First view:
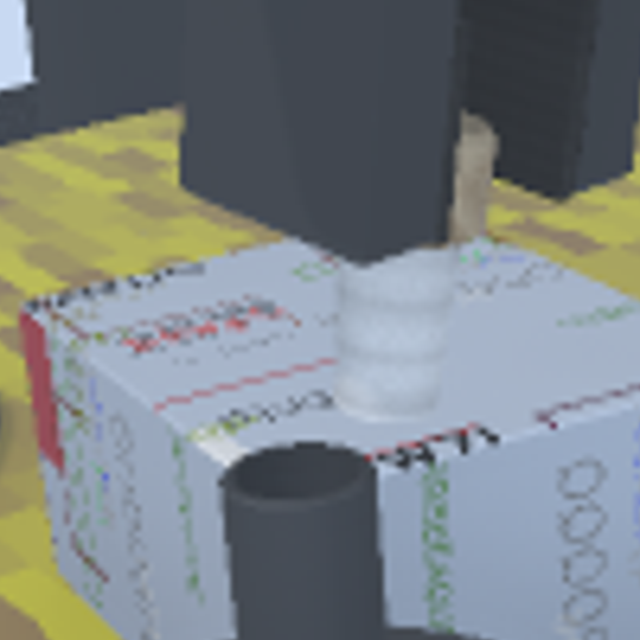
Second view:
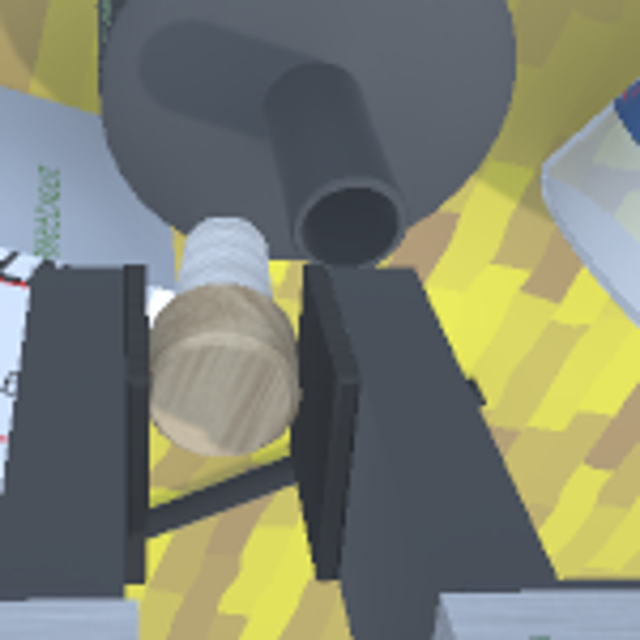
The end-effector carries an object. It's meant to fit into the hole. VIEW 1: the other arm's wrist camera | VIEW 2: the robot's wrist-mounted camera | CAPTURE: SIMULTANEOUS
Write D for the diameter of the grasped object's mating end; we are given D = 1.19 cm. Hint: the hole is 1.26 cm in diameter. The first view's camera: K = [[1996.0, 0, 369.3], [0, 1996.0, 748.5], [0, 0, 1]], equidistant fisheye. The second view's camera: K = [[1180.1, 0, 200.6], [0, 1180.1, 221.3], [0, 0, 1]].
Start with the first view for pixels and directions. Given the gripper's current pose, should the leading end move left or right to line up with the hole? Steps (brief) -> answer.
Leading end at (385, 404), hole at (297, 471)
Gap along the axis ≈ 0.9 mm
Pushed straight in, it lands at (385, 412)
Its miss has a component of 92.8 px right
Scale that way ≈ 10.11 px/mm
Offset = 92.8 / 10.11 = 9.2 mm
Final answer: left
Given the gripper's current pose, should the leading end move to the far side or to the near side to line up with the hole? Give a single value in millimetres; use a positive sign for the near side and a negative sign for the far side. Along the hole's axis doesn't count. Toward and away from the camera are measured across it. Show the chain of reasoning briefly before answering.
The first view: leading end at (385, 404), hole at (297, 471)
The second view: leading end at (225, 252), hole at (350, 228)
Let g be the gap along the axis, d the offset away from the first view's camera, and s the offset to the right in the first view
s ≈ 9.2 mm
In the first view it looks 6.0 mm out along the axis: 0.92 g + 0.4 d - 0.01 s = 6.0
In the second view it looks -15.9 mm across the axis (right is positive): -0.91 d - 0.42 s = -15.9
Solving: g = 0.9 mm, d = 13.2 mm
Final answer: 13.2
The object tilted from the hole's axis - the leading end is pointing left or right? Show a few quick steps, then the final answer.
Leading end at (385, 404)
10 mm back along its center line: (393, 311)
If it were straight, that would be at (378, 312)
The difference has a component of 15.1 px right
At about 10.02 px/mm, that's 15.1 / 10.02 = 1.5 mm
Its back end leans asin(1.5 / 10) = 9° that way, so its leading end points left
Final answer: left
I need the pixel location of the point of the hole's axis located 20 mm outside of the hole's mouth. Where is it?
(279, 274)
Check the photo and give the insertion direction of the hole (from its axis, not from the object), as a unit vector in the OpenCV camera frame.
[0.07, 0.85, 0.53]
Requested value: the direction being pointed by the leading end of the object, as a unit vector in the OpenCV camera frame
[-0.08, 0.86, 0.51]
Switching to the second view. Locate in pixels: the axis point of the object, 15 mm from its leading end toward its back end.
(223, 320)
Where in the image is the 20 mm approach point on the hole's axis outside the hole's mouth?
(382, 332)
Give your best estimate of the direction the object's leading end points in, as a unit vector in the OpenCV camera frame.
[0.03, -0.50, 0.86]
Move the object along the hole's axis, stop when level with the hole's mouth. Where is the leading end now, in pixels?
(224, 248)
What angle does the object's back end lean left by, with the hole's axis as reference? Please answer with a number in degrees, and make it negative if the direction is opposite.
5
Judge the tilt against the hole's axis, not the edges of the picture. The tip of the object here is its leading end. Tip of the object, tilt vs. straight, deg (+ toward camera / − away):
-7°
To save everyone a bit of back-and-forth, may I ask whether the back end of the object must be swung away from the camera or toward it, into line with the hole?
Away
